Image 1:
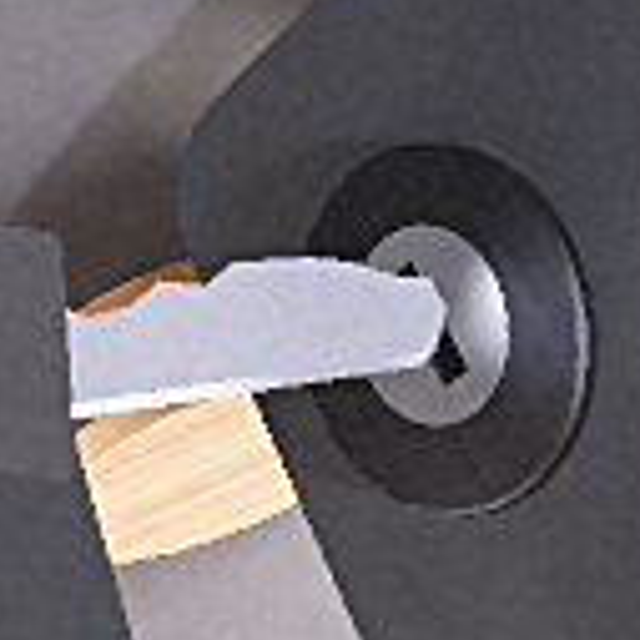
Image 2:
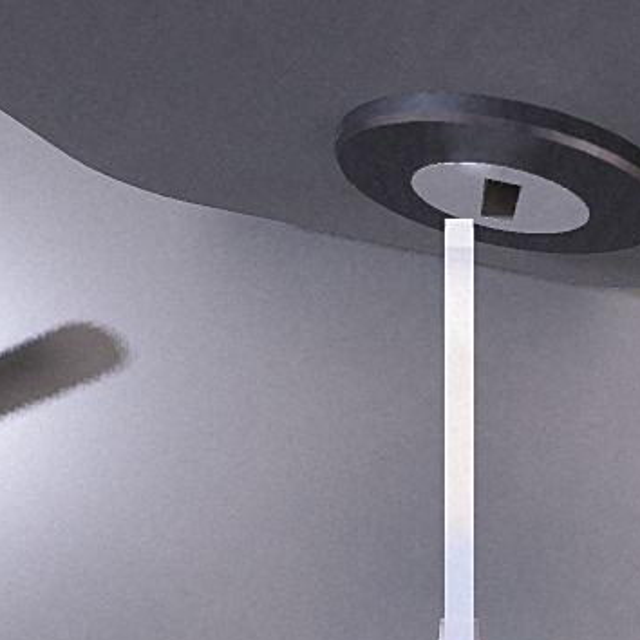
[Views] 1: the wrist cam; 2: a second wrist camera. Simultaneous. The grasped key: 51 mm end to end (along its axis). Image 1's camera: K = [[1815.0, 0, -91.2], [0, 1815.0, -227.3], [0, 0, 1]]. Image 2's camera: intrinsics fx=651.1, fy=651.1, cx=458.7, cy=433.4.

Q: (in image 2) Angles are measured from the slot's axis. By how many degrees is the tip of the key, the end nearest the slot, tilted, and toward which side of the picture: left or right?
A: 12° to the left
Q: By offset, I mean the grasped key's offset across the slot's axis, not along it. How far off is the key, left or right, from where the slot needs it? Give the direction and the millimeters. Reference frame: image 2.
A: 2.9 mm left
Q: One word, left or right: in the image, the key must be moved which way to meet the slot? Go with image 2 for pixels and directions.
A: right
